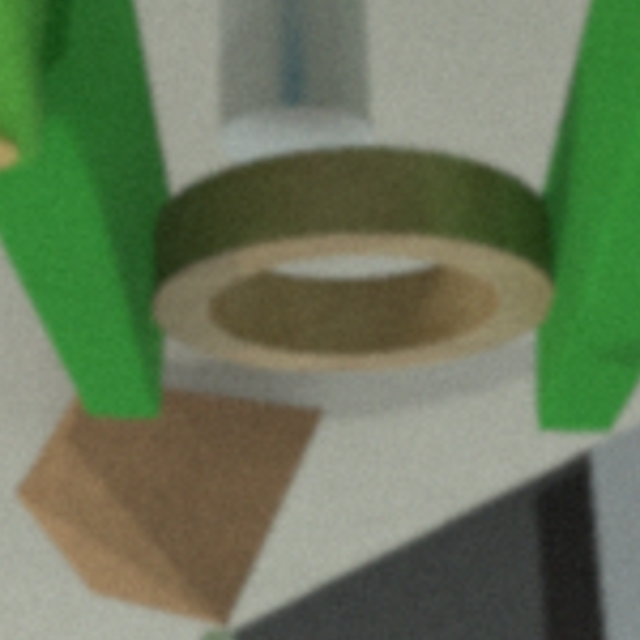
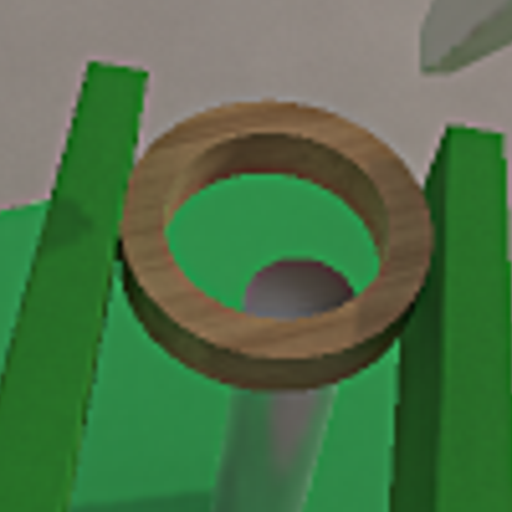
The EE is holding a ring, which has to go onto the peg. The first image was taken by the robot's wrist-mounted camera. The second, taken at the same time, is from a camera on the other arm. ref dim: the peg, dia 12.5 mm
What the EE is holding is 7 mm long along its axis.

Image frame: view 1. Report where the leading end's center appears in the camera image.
(350, 226)

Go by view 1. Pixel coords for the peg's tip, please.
(296, 138)

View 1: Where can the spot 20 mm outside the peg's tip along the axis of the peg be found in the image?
(303, 373)

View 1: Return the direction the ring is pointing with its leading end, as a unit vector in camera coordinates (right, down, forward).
[-0.01, -0.93, 0.37]

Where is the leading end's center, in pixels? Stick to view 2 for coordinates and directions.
(270, 261)

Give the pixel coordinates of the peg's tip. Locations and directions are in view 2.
(301, 305)

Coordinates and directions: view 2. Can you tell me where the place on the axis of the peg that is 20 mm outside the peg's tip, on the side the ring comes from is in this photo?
(324, 195)

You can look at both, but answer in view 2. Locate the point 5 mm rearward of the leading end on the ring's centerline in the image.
(275, 233)

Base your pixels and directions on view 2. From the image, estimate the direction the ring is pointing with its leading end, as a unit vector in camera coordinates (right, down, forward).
[-0.04, 0.64, 0.77]

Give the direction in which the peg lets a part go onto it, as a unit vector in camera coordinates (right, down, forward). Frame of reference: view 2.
[-0.03, 0.64, 0.77]

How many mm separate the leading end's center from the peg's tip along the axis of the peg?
8 mm

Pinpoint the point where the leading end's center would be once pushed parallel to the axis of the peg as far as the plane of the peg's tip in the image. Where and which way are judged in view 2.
(263, 301)

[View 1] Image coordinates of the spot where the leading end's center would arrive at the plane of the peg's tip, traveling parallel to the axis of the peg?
(346, 136)

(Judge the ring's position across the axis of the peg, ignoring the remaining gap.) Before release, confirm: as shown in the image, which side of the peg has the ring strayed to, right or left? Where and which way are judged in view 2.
Left

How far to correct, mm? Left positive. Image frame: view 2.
-4 mm
